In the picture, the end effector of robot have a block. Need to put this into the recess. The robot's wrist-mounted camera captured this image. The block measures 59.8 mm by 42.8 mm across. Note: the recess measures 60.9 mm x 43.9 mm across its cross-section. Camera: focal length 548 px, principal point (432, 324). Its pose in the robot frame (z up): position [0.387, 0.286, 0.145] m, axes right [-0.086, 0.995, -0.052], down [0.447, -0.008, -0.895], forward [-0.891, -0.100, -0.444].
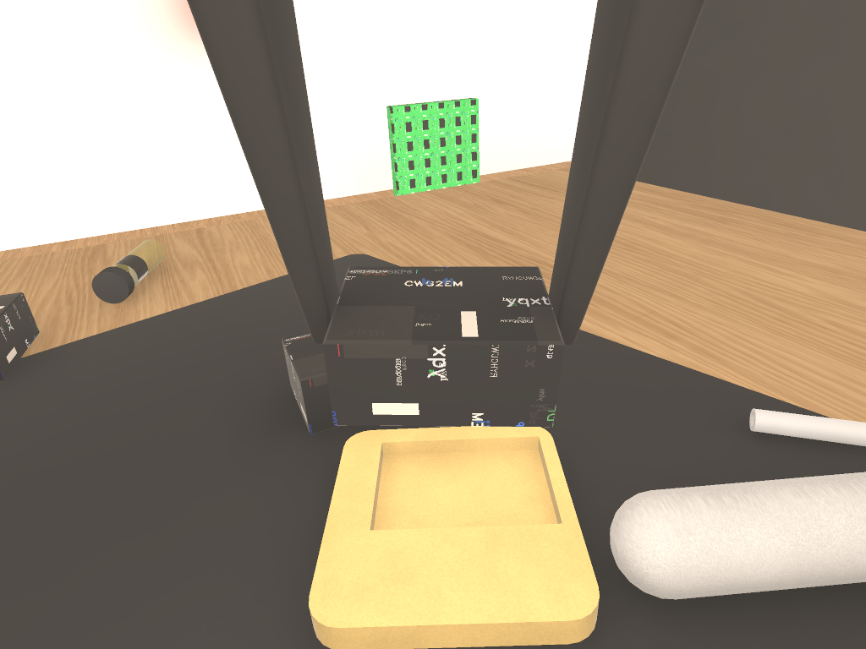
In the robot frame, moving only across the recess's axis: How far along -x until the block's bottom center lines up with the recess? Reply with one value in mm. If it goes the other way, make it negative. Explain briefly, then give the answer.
Move right ≈ 5.0 mm, along [-0.08, 1.00, 0.00]
Move farther from the camera ≈ 6.1 mm, along [-1.00, -0.08, 0.00]
x: 5.0 × -0.08 + 6.1 × -1.0 = -6.5 mm
Answer: 6.5
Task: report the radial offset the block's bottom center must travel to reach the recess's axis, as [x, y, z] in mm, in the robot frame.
[-6.4, 4.5, 0.0]
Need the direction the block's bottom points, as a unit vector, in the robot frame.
[-0.10, -0.05, -0.99]
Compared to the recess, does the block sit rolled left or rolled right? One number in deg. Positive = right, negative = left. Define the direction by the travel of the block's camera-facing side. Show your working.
Across its bottom, its midline runs from (348, 379) to (538, 380)
Matched to the recess, that would run from (348, 380) to (538, 379)
So it's rolled about 1° left
Answer: -1
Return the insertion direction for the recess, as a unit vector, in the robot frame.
[0.00, 0.00, -1.00]
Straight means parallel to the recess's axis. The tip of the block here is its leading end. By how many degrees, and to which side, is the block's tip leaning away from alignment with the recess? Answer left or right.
3 degrees, left
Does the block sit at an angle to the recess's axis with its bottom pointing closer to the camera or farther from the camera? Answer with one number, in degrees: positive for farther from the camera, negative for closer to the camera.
6
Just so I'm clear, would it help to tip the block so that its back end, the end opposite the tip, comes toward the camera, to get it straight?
No
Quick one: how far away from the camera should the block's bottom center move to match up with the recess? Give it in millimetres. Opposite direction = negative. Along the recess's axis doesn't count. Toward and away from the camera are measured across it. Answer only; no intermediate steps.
6.1
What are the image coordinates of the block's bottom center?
(443, 379)
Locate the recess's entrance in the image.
(462, 478)
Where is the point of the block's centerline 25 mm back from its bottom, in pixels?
(443, 309)
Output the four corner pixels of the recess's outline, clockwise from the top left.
(381, 442), (538, 436), (562, 523), (370, 530)
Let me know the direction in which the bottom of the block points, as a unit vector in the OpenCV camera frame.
[0.01, 0.85, 0.53]
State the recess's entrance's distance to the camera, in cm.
20.1 cm
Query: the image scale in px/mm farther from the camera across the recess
2.0
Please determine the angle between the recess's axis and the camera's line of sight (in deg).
48°
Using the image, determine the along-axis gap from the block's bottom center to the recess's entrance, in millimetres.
45.2 mm
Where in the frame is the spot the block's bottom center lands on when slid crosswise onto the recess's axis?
(458, 368)
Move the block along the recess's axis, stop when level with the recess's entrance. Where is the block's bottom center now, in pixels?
(448, 491)
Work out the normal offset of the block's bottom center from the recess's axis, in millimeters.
7.8 mm
